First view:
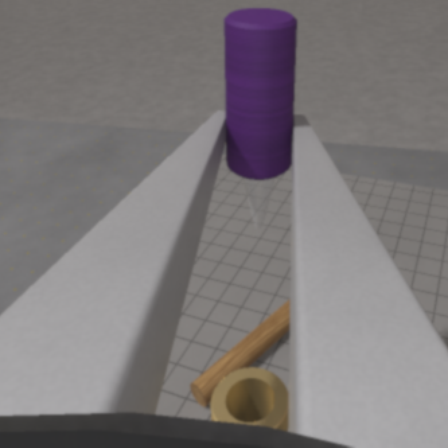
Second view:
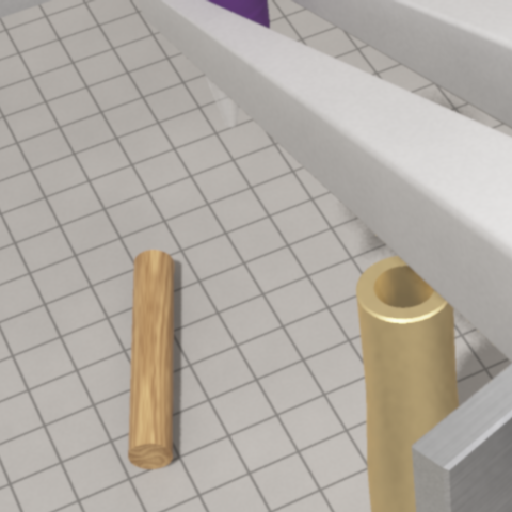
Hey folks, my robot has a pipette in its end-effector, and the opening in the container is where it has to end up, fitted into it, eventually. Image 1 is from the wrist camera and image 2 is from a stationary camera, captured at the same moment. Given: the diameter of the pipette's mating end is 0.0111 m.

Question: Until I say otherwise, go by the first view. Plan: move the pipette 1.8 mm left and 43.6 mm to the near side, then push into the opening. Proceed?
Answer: Not yet. Swing the pipette's tail end 2° to the far side, pivoting on its tip. Then make that move, and slide it straight in.
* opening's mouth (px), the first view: [250, 399]
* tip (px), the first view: [258, 226]
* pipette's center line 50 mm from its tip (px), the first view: [260, 70]
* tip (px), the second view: [231, 123]
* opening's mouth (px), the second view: [404, 286]
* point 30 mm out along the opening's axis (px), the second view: [395, 161]
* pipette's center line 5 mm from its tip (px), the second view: [228, 103]
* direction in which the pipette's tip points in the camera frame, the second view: [-0.02, 0.66, 0.75]
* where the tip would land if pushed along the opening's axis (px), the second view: [242, 190]
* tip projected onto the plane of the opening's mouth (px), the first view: [258, 272]
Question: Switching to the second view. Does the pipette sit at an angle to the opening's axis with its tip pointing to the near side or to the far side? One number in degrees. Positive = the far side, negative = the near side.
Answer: 2
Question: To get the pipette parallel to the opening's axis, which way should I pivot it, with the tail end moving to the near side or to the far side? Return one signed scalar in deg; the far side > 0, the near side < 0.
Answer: 2
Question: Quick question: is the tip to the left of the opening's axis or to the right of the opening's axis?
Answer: left
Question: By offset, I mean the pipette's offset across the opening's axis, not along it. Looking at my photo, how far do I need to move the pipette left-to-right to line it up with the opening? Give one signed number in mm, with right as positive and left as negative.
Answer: +28.8 mm
